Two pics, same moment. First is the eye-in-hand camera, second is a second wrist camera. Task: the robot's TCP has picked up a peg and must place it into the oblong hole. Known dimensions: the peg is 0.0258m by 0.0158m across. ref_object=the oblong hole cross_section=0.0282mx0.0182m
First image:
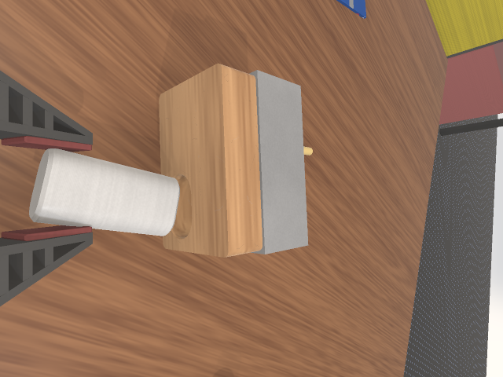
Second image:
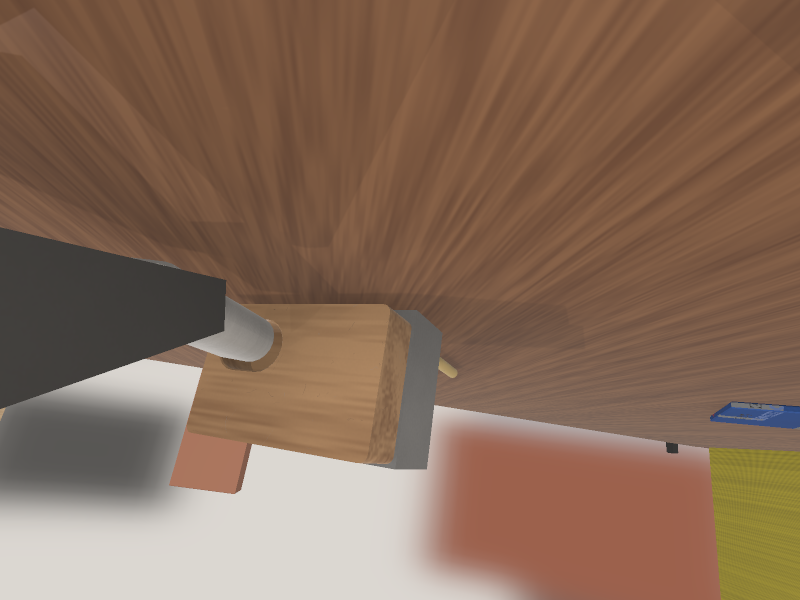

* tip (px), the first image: (169, 206)
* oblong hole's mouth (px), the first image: (179, 206)
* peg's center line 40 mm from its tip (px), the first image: (69, 188)
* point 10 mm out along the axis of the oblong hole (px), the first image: (158, 207)
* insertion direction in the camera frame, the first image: [0.72, 0.00, 0.70]
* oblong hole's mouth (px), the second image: (249, 344)
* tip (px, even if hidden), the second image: (242, 338)
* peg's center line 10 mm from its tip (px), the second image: (226, 330)
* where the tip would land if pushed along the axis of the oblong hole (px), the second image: (250, 341)
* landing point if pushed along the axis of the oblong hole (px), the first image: (177, 206)

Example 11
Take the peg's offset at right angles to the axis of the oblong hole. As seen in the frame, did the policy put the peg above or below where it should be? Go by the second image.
Above

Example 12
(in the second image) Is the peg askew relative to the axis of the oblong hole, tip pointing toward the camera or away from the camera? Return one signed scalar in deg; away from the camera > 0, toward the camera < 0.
+11

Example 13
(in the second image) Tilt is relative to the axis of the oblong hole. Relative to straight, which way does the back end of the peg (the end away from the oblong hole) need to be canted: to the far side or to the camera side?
Far side

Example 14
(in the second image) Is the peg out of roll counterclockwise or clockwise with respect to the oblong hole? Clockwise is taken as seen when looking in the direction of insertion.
clockwise

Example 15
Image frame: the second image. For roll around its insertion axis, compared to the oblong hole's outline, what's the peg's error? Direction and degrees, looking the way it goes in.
Clockwise 3°

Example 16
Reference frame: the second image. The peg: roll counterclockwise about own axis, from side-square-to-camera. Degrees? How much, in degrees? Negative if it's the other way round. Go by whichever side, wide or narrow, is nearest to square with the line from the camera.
+13
